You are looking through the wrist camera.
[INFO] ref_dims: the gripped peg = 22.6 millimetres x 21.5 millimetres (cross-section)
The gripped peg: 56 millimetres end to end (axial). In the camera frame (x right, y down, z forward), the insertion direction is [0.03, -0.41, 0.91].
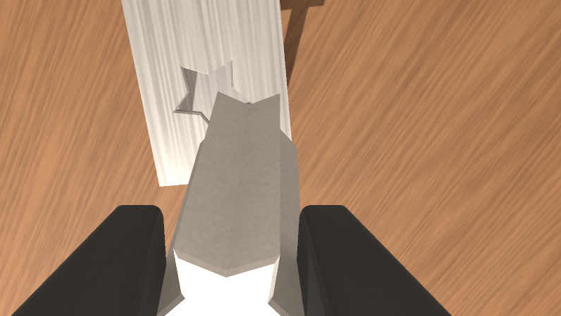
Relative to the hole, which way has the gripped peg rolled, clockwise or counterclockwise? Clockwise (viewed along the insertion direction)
clockwise

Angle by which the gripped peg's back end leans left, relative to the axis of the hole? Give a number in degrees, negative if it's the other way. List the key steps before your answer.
Leading end at (248, 129)
50 mm back along its center line: (230, 280)
If it were straight, that would be at (248, 278)
The difference has a component of 18.4 px left
At about 6.81 px/mm, that's 18.4 / 6.81 = 2.7 mm
Its back end leans asin(2.7 / 50) = 3° that way, so its leading end points right
=> +3

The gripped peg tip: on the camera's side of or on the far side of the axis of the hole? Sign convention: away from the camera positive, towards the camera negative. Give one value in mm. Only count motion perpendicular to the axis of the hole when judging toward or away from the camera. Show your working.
Leading end at (248, 129), hole at (211, 96)
Gap along the axis ≈ 36.7 mm
Pushed straight in, it lands at (248, 75)
Its miss has a component of 24.2 px towards the camera
Scale that way ≈ 3.14 px/mm
Offset = 24.2 / 3.14 = 7.7 mm
=> -7.7

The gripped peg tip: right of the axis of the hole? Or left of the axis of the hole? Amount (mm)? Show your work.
Leading end at (248, 129), hole at (211, 96)
Gap along the axis ≈ 36.7 mm
Pushed straight in, it lands at (248, 75)
Its miss has a component of 35.2 px right
Scale that way ≈ 3.36 px/mm
Offset = 35.2 / 3.36 = 10.5 mm
=> 10.5 mm right

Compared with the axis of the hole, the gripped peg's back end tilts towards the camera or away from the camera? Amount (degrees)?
1 deg away
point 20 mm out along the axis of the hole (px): (206, 124)
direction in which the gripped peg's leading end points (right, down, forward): [0.08, -0.42, 0.91]
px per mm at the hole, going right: 3.3
